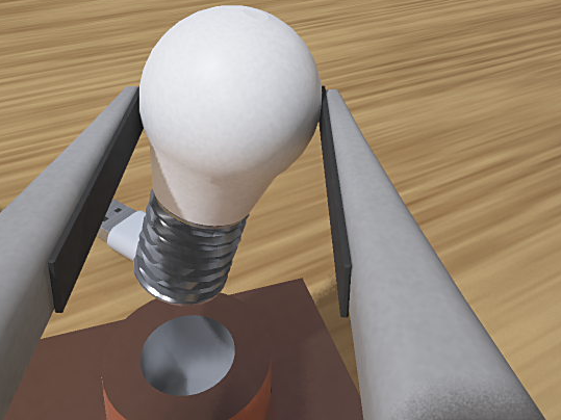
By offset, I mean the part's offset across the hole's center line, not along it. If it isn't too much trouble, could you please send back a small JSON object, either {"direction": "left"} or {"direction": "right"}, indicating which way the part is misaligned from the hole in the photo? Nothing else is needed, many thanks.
{"direction": "left"}
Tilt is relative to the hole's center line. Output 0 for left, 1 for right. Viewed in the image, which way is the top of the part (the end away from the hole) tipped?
1
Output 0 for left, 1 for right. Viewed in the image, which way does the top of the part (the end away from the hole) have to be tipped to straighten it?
0
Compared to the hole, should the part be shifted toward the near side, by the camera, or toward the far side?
Toward the far side, 1.3 mm.
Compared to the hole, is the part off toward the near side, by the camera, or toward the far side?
Toward the near side, 1.3 mm.
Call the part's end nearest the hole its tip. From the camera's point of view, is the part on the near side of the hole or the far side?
The near side.
